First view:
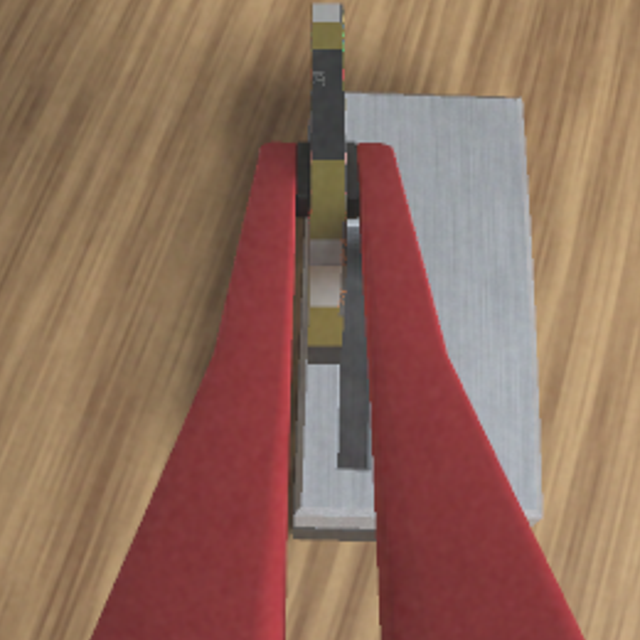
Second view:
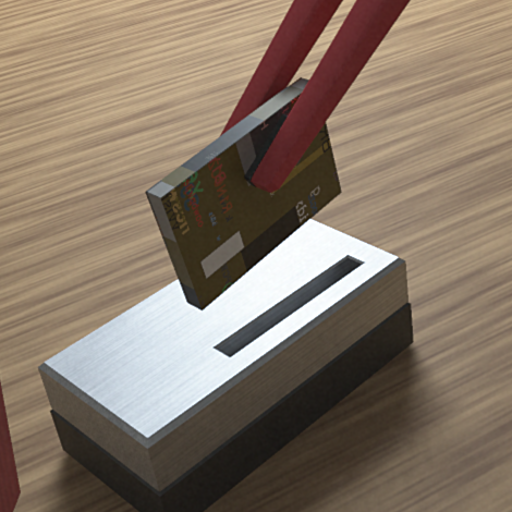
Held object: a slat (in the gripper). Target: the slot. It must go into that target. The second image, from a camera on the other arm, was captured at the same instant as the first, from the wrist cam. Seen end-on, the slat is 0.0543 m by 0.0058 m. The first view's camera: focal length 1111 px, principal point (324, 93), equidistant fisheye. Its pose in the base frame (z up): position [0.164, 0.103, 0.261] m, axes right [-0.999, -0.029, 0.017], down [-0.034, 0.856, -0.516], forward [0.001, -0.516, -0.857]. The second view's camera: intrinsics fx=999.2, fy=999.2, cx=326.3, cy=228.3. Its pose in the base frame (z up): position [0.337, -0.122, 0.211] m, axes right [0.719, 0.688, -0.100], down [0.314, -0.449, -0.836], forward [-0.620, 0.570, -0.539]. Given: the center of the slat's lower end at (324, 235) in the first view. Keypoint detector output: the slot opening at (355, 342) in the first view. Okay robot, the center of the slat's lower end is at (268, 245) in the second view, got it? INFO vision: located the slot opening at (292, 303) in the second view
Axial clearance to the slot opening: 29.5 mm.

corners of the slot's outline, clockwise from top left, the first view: (343, 224), (371, 225), (367, 468), (337, 467)
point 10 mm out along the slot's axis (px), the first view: (357, 326)
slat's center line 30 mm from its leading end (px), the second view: (241, 153)
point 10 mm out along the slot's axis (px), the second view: (288, 275)
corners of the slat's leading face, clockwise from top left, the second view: (187, 303), (326, 187), (342, 192), (202, 311)
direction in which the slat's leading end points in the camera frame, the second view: [0.19, 0.77, 0.61]
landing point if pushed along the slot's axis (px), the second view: (281, 332)
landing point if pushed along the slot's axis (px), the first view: (322, 290)
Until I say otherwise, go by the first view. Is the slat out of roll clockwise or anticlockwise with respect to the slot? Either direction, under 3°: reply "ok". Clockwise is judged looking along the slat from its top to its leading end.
ok
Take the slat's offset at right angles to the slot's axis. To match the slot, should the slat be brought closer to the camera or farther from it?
Closer
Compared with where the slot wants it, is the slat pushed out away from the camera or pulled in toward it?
Pushed out
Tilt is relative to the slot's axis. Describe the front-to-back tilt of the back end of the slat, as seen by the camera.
Leaning away from the camera
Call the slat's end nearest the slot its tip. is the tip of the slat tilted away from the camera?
no
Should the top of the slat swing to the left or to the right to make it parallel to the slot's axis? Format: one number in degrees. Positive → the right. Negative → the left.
1
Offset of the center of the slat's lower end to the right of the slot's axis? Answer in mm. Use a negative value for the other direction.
-8
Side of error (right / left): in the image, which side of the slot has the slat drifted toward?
Left
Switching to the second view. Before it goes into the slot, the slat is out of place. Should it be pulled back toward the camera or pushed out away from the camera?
Pushed out
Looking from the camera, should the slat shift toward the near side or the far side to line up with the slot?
Far side
